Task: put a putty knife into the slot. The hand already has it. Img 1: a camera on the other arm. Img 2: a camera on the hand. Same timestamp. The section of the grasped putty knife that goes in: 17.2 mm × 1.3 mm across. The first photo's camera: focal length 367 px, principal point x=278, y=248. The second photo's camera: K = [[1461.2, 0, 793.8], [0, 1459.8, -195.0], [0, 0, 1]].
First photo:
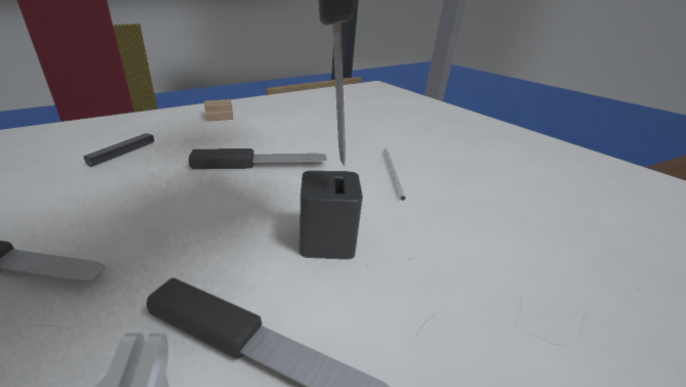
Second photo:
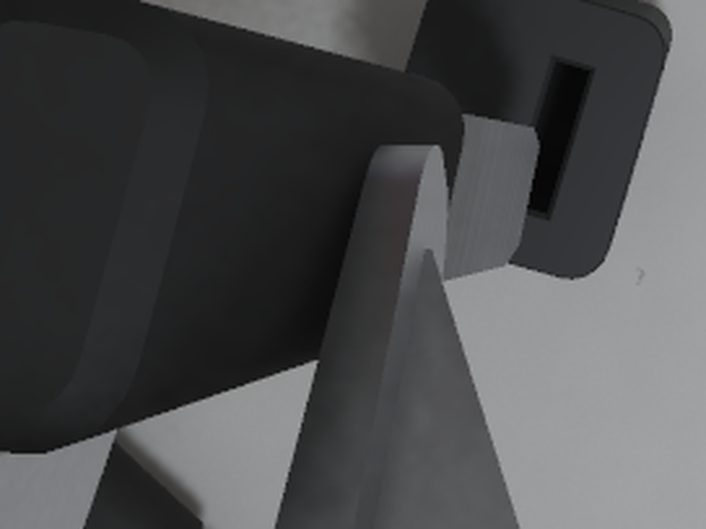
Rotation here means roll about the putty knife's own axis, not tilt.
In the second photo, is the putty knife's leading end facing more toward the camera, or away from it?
away
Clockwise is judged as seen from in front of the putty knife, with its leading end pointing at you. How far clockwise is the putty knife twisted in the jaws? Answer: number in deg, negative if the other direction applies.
-9
